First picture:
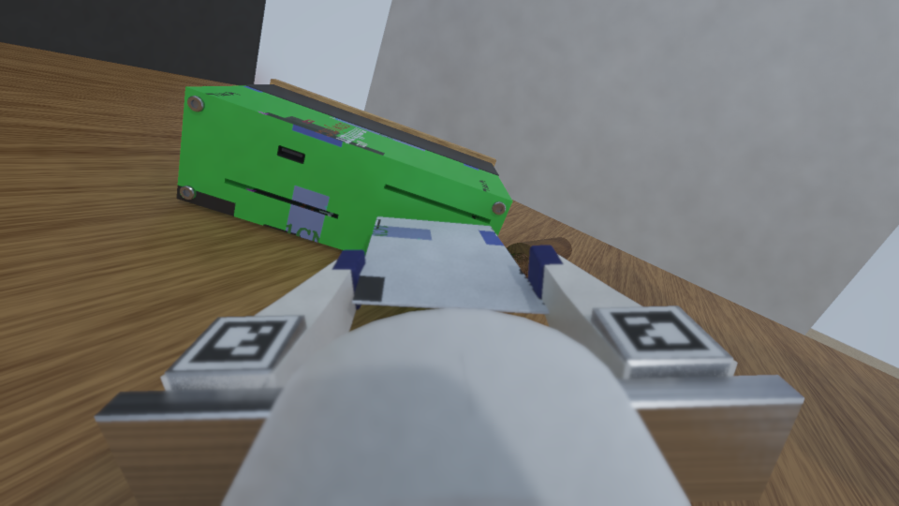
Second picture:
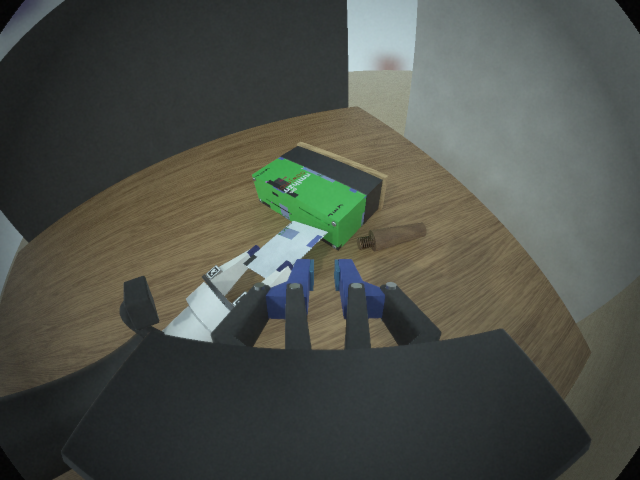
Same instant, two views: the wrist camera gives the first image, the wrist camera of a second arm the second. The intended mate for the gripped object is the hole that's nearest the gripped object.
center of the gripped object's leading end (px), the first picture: [434, 222]
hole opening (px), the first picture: [438, 204]
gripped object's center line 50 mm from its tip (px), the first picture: [443, 260]
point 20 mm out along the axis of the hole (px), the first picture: [437, 217]
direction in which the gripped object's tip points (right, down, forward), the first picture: [-0.10, -0.34, 0.93]
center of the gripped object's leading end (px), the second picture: [309, 226]
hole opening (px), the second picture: [315, 217]
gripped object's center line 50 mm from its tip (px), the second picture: [281, 252]
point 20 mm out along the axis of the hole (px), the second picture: [304, 227]
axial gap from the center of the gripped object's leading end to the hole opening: 11.8 mm
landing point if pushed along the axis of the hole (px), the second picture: [316, 220]
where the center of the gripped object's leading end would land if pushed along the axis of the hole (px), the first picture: [435, 214]

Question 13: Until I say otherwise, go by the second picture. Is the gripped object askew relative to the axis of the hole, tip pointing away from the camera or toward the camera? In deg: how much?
away, 6 deg

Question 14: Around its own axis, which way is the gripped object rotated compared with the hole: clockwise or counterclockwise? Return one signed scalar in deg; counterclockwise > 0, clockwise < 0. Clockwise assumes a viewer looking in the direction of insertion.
13

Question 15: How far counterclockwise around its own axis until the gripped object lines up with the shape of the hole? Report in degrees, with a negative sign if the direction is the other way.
-13

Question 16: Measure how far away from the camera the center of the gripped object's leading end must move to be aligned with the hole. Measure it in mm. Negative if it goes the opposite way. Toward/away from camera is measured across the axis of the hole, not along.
-4.4

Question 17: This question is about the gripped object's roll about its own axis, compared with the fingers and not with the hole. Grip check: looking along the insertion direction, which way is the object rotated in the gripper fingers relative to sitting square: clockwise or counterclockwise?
Clockwise

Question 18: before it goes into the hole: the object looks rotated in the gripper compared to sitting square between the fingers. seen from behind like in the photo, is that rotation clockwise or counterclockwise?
clockwise

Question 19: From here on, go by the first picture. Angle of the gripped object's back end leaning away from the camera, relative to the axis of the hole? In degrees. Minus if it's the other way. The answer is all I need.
-4

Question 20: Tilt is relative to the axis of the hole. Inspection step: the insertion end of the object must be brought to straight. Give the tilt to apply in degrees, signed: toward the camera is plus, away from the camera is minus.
4°

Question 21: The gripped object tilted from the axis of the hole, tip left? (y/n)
yes

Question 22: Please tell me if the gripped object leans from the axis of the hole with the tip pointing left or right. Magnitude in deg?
left, 4 deg
